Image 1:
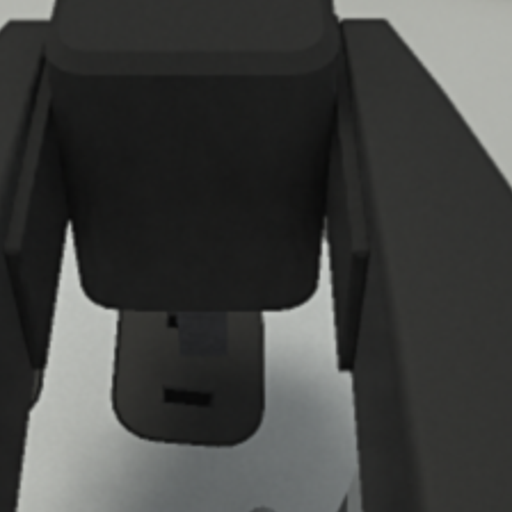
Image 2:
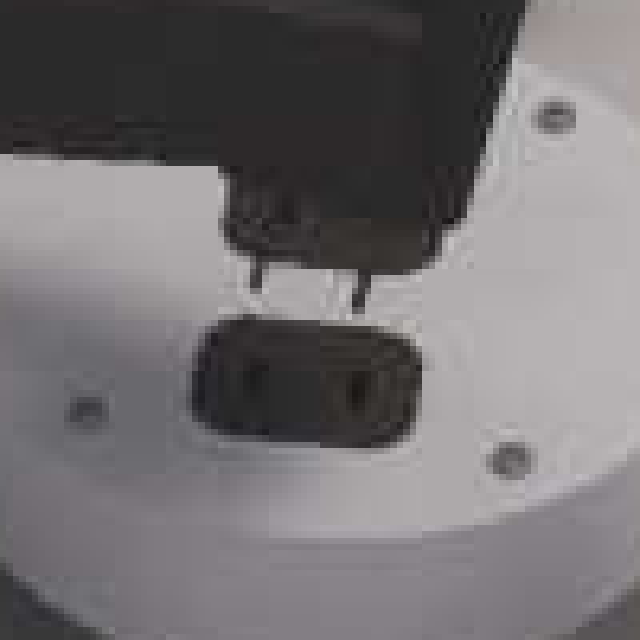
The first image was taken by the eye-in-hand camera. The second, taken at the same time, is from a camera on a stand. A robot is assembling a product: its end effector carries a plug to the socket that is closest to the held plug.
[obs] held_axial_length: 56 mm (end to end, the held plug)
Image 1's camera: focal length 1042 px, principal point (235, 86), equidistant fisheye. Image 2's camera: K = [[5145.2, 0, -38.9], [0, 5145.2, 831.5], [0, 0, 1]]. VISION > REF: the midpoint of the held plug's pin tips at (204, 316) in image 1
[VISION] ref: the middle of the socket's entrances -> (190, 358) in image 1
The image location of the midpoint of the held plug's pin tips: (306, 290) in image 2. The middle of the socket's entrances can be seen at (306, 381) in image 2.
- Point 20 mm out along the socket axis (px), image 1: (210, 293)
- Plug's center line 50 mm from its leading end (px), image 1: (195, 18)
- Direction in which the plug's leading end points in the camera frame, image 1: [0.00, 0.78, 0.63]
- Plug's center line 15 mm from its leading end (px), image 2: (335, 185)
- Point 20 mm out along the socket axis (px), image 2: (315, 258)
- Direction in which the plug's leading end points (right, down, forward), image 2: [-0.19, 0.77, 0.61]
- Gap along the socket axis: 1.49 cm
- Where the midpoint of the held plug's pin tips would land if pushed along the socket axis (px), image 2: (301, 381)
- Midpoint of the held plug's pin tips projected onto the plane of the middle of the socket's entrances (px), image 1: (190, 363)
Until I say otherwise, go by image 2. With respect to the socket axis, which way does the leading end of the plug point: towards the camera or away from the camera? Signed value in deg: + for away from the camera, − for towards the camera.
-9
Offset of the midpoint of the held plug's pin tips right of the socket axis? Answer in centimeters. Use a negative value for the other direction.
-0.07
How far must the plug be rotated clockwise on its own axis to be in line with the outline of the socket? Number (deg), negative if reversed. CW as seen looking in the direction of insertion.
0
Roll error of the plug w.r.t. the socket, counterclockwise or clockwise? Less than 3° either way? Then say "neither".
neither
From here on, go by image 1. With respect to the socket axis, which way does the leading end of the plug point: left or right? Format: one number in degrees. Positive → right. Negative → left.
12
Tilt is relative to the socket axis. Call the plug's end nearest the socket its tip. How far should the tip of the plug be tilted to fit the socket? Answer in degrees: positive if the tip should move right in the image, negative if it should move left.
-12°
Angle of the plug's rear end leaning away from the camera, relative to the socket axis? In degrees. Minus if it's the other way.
7
